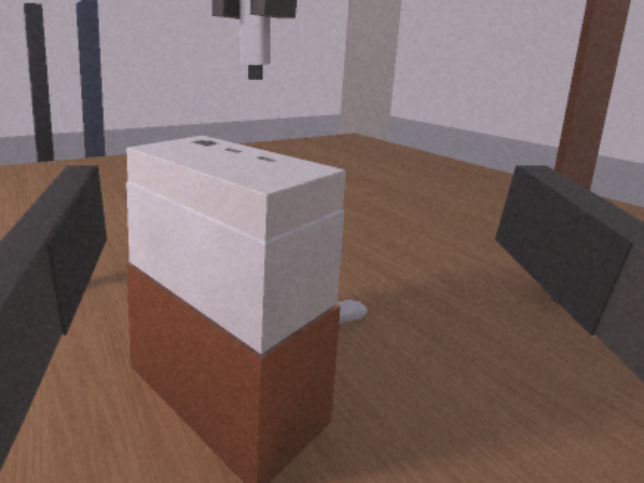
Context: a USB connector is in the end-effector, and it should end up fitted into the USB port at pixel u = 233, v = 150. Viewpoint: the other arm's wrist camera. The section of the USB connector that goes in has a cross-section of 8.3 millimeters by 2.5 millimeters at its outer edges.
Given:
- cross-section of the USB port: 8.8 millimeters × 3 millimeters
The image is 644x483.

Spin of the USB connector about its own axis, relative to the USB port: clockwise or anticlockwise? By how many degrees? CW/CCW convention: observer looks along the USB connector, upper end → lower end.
Hard to tell from this view: somewhere between 5 deg clockwise and 34 deg anticlockwise. A closer look or another angle would help.
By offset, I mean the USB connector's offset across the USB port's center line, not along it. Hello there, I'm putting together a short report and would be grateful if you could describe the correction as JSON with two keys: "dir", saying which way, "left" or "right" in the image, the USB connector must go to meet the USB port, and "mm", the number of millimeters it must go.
{"dir": "left", "mm": 10}
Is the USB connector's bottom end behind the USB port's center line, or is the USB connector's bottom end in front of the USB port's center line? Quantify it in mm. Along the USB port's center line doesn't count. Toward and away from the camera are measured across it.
Can't tell exactly from this view: somewhere between 3 mm behind and 16 mm behind. I'd look again from closer, or from another side.
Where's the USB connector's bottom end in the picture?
(255, 79)
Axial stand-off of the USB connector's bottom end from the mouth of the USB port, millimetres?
32 mm
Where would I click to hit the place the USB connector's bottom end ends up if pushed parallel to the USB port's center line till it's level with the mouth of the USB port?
(253, 146)
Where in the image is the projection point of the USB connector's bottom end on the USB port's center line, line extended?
(234, 80)
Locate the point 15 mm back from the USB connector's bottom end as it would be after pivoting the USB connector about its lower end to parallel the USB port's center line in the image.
(256, 46)
